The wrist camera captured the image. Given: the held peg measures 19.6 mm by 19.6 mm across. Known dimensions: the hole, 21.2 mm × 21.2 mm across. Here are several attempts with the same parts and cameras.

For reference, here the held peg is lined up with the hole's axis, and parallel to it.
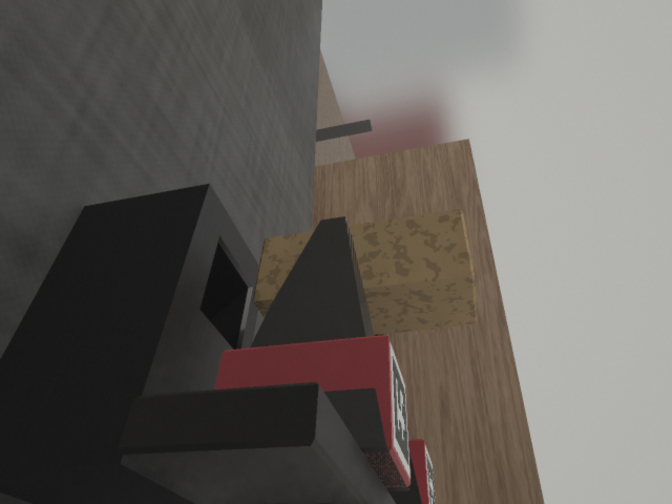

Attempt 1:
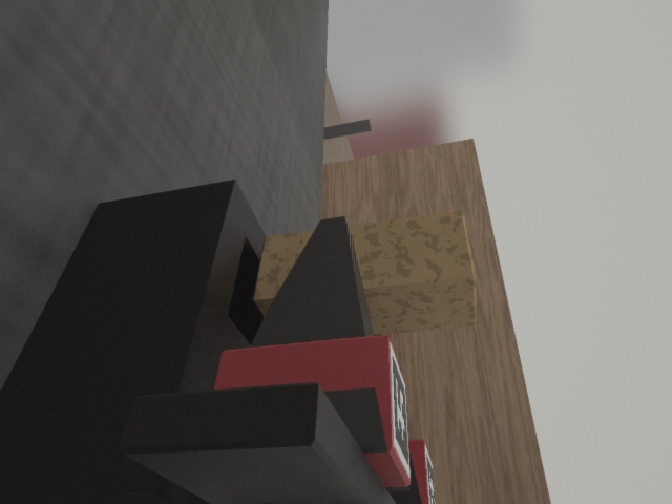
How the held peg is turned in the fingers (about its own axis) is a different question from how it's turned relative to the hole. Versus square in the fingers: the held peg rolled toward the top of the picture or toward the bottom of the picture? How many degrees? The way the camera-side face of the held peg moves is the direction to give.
0°

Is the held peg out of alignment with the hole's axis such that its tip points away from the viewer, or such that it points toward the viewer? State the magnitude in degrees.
1° toward

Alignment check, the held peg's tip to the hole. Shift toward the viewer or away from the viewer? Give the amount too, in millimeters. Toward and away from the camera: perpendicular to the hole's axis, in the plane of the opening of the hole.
6 mm toward
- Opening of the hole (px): [255, 301]

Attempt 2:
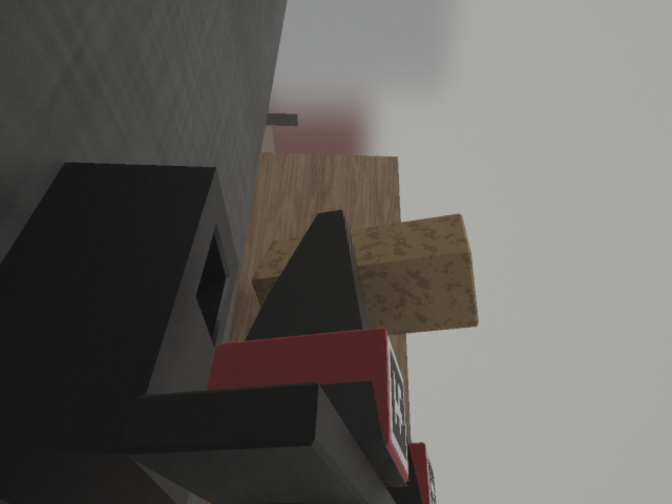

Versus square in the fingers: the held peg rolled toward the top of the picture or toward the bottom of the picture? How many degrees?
21° up

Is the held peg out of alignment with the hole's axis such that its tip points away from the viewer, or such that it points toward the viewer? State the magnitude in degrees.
13° away

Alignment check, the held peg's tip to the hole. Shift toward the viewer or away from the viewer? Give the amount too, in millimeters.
2 mm toward
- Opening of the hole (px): [215, 285]

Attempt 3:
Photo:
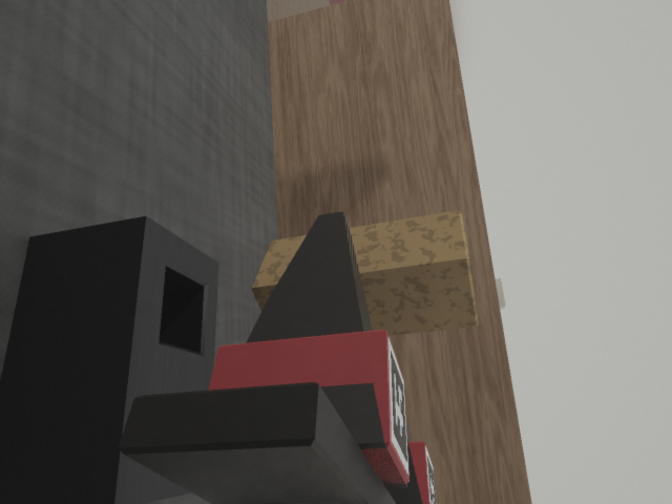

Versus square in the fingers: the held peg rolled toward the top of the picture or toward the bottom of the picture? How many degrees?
15° up

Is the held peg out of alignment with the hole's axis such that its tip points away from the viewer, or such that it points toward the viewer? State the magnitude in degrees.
1° away

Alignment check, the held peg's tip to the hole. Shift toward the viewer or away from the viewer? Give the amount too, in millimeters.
7 mm away
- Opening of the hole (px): [186, 310]

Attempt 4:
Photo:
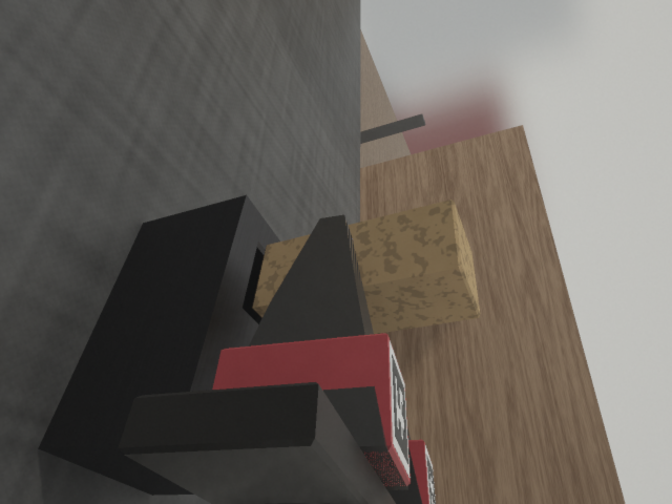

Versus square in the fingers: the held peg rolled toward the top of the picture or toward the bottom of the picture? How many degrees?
0°

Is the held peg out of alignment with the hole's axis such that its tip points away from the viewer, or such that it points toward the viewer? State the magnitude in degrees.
1° away

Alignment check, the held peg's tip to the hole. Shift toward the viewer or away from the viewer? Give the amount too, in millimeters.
11 mm away
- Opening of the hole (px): [270, 295]

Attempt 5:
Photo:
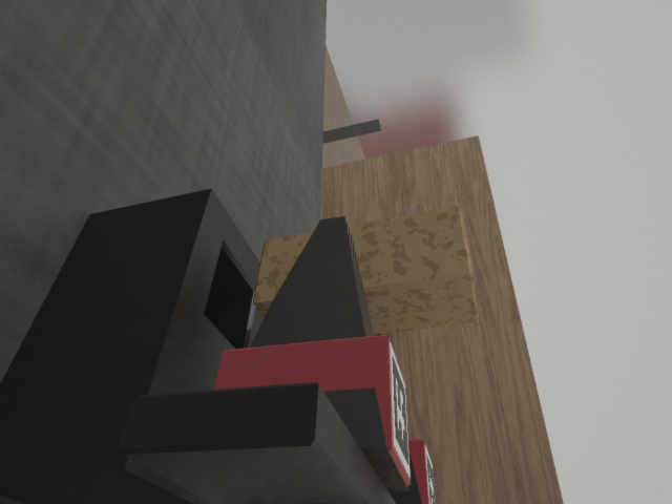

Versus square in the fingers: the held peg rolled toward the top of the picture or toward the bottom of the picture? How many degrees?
0°

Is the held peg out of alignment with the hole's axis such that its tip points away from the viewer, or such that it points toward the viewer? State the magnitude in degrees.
0°

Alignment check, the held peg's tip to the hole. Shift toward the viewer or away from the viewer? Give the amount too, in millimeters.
0 mm
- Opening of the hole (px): [234, 300]

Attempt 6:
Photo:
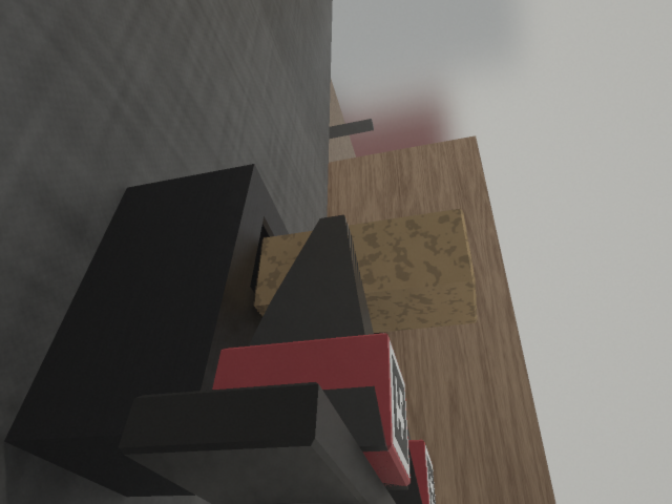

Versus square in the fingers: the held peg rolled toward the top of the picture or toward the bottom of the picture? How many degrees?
5° down

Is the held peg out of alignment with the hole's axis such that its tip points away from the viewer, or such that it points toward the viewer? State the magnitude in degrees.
0°

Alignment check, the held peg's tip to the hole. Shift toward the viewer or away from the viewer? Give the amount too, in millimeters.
3 mm away
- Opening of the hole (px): [273, 276]
